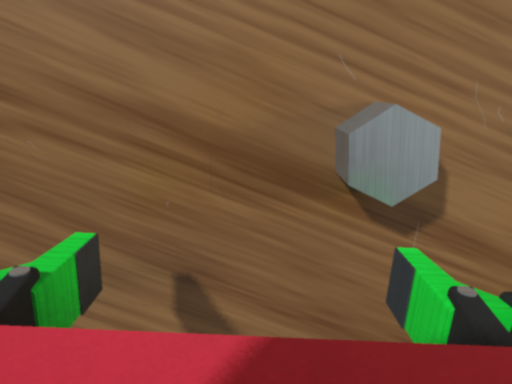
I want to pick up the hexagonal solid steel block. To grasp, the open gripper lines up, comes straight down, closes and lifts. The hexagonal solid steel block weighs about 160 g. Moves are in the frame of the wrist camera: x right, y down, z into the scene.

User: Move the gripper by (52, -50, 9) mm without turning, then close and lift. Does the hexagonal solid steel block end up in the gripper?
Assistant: Yes.

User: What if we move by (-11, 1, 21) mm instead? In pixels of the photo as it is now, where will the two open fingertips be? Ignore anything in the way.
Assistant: (97, 255) and (345, 266)
